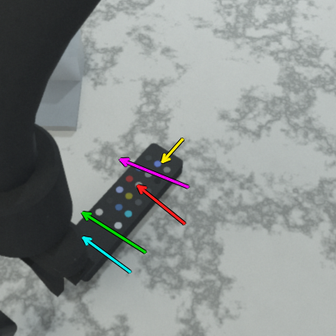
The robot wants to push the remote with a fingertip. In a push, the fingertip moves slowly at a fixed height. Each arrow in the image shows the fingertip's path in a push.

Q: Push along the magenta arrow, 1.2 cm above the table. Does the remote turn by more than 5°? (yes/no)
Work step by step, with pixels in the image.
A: The push goes from (187, 186) to (121, 159).
In the image, it goes mostly left.
The center of mass is at (121, 208).
The push's line passes above the center of mass.
Pushing left, above the center of mass, turns it counterclockwise.
Answer: yes
